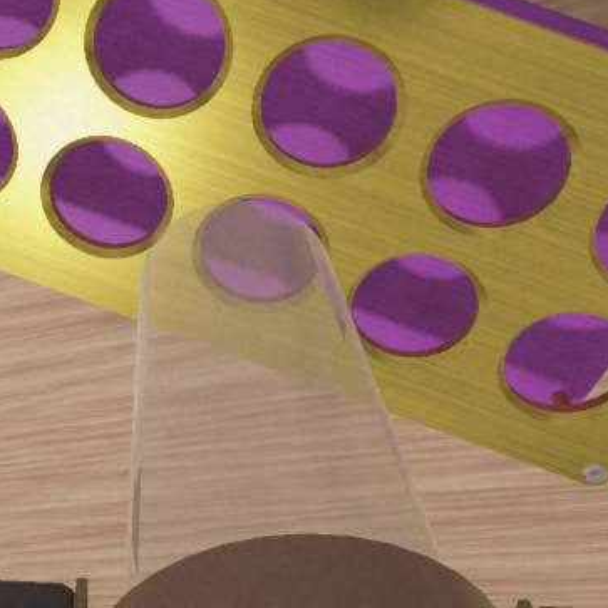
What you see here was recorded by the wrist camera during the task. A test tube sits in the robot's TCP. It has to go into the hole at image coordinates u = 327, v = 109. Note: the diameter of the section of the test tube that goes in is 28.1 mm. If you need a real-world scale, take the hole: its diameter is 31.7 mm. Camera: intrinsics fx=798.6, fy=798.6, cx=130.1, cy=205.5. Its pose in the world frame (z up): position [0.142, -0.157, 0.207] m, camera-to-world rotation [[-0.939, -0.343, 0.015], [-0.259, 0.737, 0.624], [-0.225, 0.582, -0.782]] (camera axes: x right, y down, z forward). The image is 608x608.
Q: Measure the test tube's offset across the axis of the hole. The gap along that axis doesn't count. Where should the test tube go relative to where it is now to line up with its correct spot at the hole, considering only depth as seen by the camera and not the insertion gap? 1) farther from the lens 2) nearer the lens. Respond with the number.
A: 1
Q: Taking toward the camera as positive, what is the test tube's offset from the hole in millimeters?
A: 1.9 mm
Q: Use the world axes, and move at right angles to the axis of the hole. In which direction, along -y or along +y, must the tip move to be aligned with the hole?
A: -y
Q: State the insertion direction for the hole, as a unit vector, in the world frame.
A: [0.00, 0.19, -0.98]
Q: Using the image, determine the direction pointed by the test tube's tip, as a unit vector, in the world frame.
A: [0.13, 0.23, -0.97]
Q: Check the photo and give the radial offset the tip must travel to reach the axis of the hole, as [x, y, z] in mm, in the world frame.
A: [-16.5, -4.9, -0.9]
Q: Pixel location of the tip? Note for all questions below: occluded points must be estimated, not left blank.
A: (234, 283)
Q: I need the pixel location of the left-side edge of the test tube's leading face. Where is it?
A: (149, 289)
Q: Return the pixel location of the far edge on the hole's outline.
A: (327, 171)
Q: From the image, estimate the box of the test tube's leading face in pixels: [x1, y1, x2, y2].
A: [149, 206, 321, 353]
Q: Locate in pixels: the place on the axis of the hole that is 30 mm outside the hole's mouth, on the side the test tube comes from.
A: (334, 158)
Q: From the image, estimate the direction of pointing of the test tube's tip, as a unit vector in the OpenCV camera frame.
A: [0.04, -0.44, 0.90]
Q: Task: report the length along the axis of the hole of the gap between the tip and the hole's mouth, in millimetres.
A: 82.0 mm
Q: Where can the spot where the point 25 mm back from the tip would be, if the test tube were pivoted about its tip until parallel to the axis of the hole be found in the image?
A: (222, 391)
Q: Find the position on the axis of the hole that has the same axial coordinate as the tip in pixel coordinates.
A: (354, 295)
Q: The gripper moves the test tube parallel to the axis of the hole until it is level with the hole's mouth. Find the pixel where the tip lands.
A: (254, 104)
